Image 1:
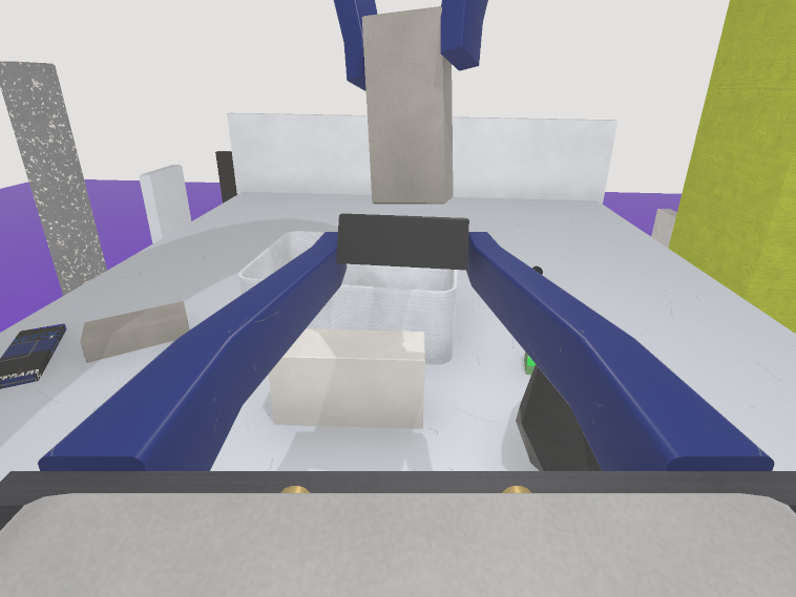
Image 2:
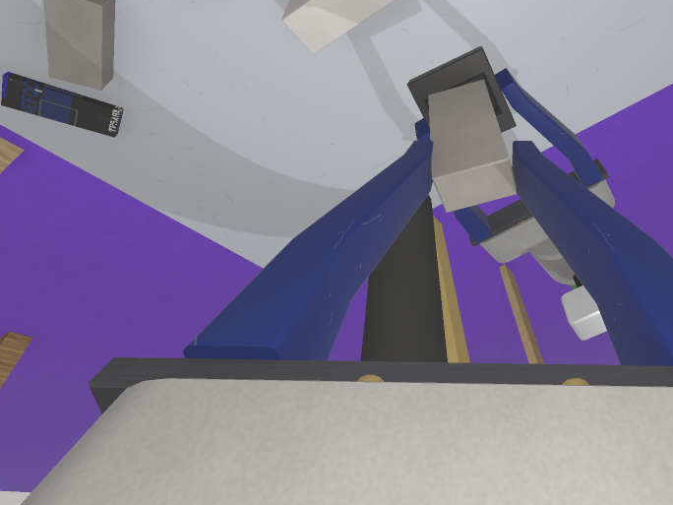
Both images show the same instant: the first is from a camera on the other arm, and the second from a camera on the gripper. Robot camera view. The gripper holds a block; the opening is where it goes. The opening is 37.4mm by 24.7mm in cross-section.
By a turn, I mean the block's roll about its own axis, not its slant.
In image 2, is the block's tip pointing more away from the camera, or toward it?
away

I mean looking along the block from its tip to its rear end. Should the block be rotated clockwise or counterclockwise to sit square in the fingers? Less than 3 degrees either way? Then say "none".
counterclockwise

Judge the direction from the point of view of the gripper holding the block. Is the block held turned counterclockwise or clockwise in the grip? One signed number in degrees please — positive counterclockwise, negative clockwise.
+14

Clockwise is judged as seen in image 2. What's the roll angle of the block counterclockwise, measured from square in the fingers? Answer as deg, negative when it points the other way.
+14
